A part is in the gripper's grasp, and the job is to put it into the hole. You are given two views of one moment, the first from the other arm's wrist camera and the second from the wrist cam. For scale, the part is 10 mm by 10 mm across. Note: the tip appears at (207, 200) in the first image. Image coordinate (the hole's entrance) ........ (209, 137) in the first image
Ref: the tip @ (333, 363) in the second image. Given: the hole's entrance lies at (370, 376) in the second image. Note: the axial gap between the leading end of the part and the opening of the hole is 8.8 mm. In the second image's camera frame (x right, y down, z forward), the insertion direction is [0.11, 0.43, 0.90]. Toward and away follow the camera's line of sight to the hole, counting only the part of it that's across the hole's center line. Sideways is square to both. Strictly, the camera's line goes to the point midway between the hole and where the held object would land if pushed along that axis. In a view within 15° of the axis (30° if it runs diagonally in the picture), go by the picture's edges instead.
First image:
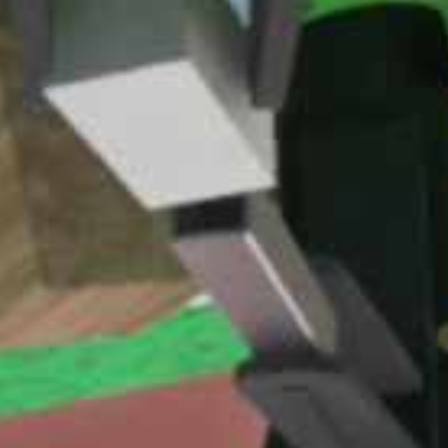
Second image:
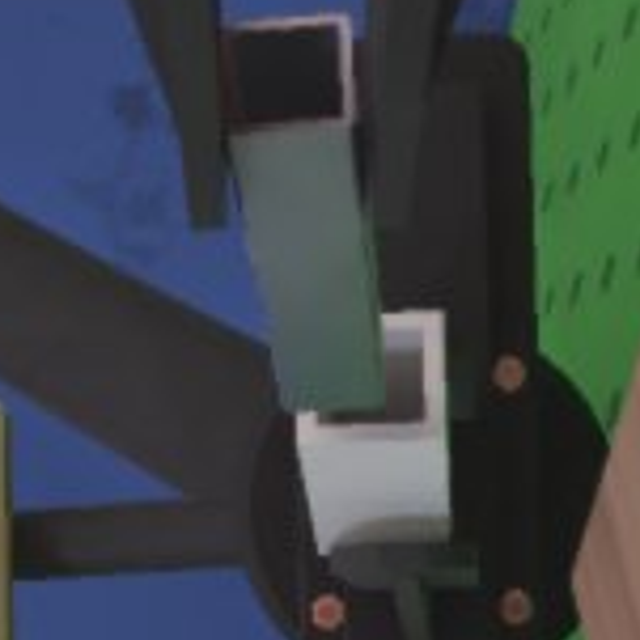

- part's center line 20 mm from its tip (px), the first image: (250, 267)
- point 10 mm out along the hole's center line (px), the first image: (237, 176)
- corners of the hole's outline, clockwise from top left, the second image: (317, 332), (423, 328), (425, 422), (316, 425)
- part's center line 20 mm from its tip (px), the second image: (316, 264)
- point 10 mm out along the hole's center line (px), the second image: (364, 326)
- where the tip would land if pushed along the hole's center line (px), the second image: (339, 406)
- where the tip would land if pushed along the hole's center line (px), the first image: (181, 168)
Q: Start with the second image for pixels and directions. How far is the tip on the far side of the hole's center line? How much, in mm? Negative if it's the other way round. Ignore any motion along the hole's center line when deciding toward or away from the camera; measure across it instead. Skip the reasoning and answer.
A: -3.0
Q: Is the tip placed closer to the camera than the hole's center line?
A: yes
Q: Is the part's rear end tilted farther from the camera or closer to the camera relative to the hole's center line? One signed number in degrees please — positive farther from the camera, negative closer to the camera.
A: -3.6
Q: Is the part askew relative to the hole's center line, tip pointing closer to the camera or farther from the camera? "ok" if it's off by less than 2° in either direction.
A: farther
